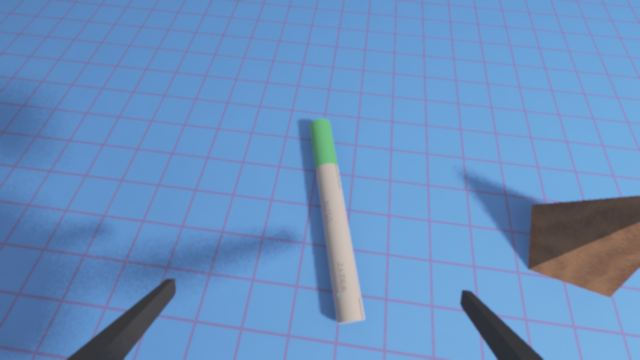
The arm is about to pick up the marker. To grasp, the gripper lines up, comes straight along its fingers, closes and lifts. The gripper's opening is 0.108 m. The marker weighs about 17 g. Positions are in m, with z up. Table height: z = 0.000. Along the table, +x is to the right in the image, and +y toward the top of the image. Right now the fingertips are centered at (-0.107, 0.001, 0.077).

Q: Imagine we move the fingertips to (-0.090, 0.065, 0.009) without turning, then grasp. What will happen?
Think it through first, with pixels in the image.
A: Open fingertips: (262, 202) and (424, 208)
Their height above the table: 0.009 m
Way in: clear.
The fingers overlap it by 0.011 m from their tips.
Width at the pads: 0.016 m
Once gripped, the pads press on it about 10° from head-on.
Weight: about 17 g
Center of mass: (333, 207)
The pads can hold that.
Answer: It's held firmly, and lifts cleanly.

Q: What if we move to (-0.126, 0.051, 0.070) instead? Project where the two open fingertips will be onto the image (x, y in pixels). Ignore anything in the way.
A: (163, 177) and (392, 186)

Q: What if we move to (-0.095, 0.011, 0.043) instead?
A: (231, 275) and (452, 284)
